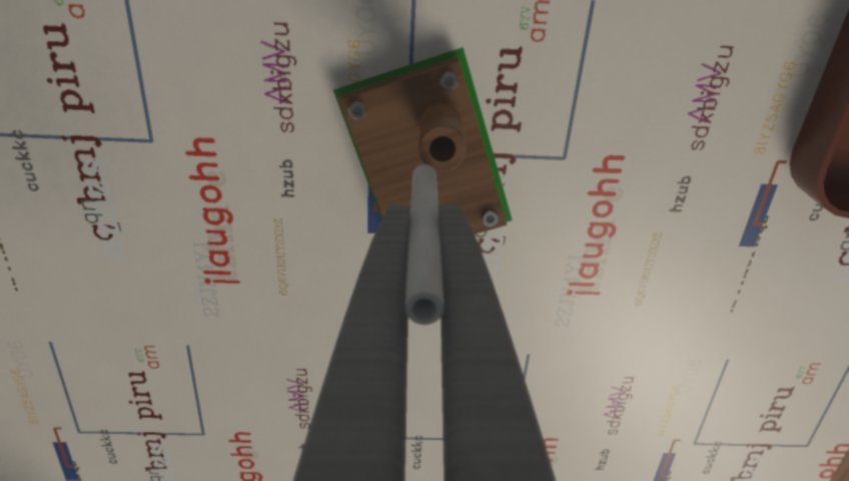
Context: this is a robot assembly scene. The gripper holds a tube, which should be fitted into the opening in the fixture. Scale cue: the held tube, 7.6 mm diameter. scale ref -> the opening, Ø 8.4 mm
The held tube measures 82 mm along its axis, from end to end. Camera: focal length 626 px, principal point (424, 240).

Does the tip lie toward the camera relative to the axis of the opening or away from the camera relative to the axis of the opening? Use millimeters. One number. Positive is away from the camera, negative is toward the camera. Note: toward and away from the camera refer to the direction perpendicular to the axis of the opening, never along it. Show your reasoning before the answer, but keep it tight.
Tip at (424, 175), opening at (442, 149)
Gap along the axis ≈ 1.3 mm
Pushed straight in, it lands at (424, 174)
Its miss has a component of 25.3 px away from the camera
Scale that way ≈ 3.05 px/mm
Offset = 25.3 / 3.05 = 8.3 mm
Answer: 8.3
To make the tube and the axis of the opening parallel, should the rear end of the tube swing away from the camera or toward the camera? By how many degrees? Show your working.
Tip at (424, 175)
50 mm back along its center line: (424, 241)
If it were straight, that would be at (422, 241)
The difference has a component of 0.3 px toward the camera
At about 3.74 px/mm, that's 0.3 / 3.74 = 0.1 mm
Its rear end leans asin(0.1 / 50) = 0° that way
Answer: 0 degrees
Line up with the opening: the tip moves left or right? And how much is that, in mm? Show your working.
Tip at (424, 175), opening at (442, 149)
Gap along the axis ≈ 1.3 mm
Pushed straight in, it lands at (424, 174)
Its miss has a component of 18.3 px left
Scale that way ≈ 3.17 px/mm
Offset = 18.3 / 3.17 = 5.8 mm
Answer: Right, 5.8 mm
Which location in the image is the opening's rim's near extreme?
(442, 136)
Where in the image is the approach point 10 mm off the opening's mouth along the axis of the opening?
(443, 158)
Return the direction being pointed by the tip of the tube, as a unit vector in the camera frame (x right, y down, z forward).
[0.00, -0.41, 0.91]
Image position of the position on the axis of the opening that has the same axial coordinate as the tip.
(442, 150)
